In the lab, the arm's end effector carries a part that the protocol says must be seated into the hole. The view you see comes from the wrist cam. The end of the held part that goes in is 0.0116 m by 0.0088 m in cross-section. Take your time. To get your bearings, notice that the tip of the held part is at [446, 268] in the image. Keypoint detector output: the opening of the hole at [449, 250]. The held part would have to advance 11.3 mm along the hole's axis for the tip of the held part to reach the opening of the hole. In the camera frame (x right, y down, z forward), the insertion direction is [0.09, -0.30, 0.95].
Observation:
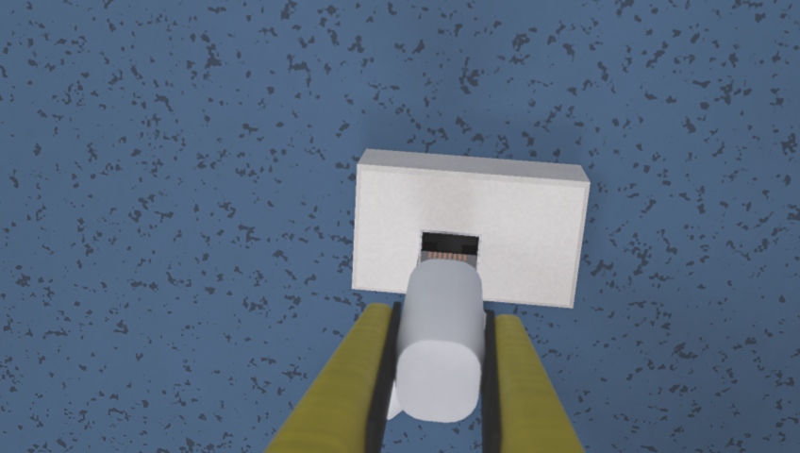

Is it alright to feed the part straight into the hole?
Yes. It's lined up and straight, so slide it straight in.
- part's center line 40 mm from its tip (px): [439, 356]
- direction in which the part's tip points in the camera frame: [0.08, -0.29, 0.95]
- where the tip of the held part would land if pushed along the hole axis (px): [447, 249]
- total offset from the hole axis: 0.3 mm
